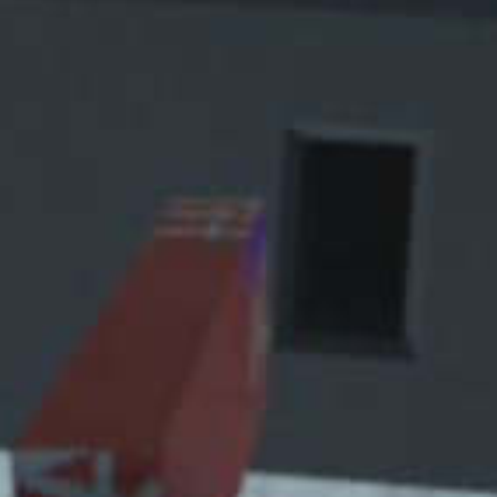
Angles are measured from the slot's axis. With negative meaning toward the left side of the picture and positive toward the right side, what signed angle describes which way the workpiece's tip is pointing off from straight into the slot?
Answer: -2.5°
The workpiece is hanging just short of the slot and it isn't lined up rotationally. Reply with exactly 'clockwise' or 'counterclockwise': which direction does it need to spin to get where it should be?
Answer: clockwise
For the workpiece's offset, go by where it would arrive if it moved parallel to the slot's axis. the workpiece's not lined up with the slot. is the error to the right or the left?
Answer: to the left
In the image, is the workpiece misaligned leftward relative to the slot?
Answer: Yes
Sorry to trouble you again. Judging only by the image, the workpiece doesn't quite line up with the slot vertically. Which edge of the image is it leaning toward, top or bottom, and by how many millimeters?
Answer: Top, 3.2 mm
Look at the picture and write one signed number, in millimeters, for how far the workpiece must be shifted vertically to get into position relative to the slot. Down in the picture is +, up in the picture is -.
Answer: +3.2 mm
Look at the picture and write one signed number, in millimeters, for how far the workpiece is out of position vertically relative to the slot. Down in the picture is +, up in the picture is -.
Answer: -3.2 mm
